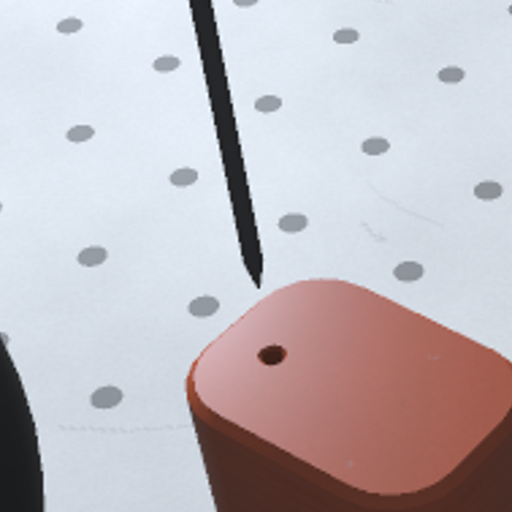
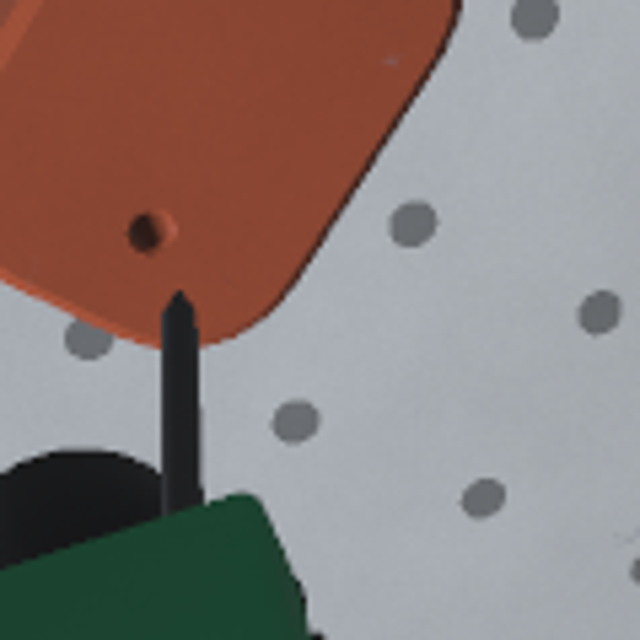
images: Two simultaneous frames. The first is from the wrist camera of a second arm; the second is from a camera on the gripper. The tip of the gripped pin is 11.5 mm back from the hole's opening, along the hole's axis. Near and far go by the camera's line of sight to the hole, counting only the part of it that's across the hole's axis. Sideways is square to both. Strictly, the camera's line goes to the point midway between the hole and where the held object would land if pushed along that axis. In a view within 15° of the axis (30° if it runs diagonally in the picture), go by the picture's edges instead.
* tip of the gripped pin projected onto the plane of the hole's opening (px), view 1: [272, 355]
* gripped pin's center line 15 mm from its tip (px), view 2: [180, 397]
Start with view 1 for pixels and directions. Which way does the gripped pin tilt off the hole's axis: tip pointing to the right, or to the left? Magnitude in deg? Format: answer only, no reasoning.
0°
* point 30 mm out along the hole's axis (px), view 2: [230, 409]
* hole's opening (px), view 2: [151, 231]
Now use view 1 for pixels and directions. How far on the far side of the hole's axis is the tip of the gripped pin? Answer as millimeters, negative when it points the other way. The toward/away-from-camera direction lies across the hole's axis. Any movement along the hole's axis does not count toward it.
0
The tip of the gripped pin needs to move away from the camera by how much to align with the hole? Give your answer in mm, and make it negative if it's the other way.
0
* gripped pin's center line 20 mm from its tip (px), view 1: [228, 140]
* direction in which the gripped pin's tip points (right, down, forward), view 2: [-0.02, -0.48, 0.88]
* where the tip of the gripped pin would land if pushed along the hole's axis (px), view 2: [152, 231]
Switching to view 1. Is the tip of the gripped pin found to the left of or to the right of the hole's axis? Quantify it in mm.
0 mm
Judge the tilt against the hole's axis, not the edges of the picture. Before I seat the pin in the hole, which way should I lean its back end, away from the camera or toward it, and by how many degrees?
Toward the camera, by 10 degrees.
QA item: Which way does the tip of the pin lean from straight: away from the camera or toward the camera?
The tip leans 10° toward the camera.
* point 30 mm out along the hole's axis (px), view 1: [234, 167]
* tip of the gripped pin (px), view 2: [179, 291]
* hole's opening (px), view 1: [272, 355]
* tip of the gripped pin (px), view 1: [258, 288]
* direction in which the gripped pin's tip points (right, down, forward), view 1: [0.07, 0.74, 0.67]
